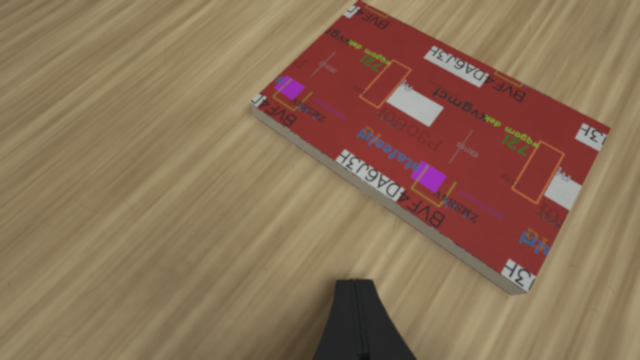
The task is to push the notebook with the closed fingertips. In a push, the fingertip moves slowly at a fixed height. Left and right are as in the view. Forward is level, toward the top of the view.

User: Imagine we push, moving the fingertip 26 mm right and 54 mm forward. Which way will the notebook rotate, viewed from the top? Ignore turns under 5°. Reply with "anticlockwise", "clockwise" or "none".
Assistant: none

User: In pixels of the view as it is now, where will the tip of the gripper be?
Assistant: (402, 167)

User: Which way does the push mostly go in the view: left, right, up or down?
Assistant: up
